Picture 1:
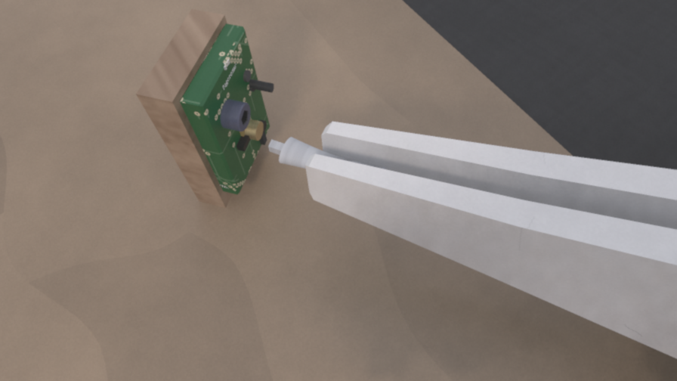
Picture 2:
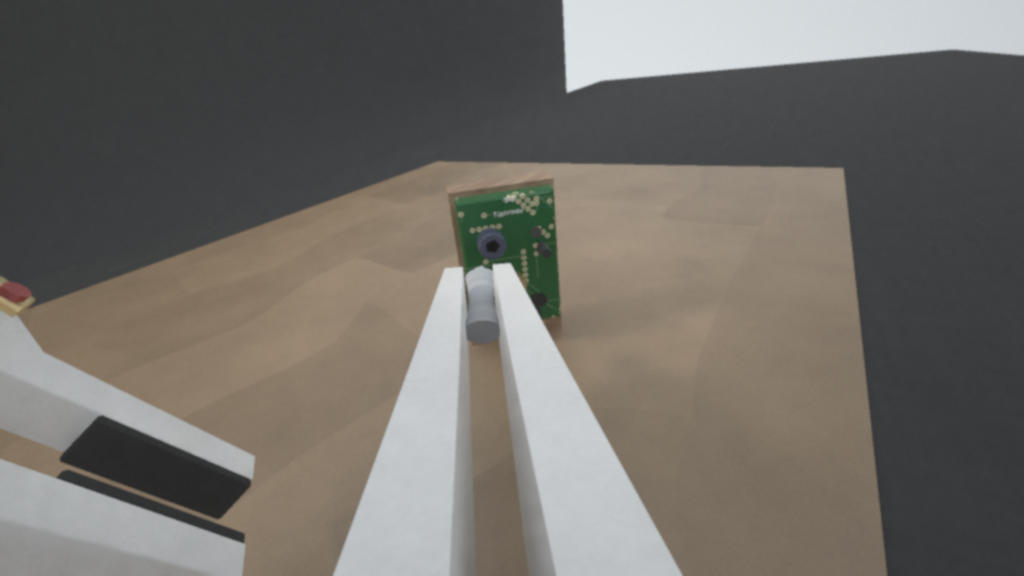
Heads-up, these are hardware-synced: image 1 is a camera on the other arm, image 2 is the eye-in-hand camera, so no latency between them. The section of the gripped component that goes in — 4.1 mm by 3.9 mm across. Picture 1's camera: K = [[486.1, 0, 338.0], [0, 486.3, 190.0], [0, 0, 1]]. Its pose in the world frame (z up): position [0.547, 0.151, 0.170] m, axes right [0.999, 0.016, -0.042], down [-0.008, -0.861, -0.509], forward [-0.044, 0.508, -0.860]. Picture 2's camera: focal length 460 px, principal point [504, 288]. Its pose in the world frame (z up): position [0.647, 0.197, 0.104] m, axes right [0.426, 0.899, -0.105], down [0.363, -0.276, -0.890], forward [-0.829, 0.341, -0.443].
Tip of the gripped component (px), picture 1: [271, 144]
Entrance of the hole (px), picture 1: [245, 117]
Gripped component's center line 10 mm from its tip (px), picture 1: [299, 154]
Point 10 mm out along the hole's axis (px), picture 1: [273, 123]
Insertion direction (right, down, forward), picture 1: [-0.96, -0.22, 0.18]
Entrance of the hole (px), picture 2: [492, 247]
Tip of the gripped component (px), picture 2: [480, 271]
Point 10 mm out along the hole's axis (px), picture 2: [497, 257]
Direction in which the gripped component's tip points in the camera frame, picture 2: [-0.05, -0.44, 0.89]
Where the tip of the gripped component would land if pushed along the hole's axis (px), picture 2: [477, 259]
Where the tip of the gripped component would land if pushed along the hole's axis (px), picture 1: [240, 138]
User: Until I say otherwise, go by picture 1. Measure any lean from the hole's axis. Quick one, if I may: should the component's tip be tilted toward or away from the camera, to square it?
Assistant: Toward
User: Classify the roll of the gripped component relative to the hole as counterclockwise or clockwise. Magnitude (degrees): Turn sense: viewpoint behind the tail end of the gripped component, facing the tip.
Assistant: Clockwise, 3.4 degrees
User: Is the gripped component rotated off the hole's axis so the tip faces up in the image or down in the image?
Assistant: Up
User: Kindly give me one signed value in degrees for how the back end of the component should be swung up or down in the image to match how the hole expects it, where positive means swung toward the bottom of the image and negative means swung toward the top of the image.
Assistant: -5.6°
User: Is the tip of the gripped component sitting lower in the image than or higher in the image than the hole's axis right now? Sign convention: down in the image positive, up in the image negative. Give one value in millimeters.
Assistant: 6.8
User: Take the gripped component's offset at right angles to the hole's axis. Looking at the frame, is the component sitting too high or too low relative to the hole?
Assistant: Too low
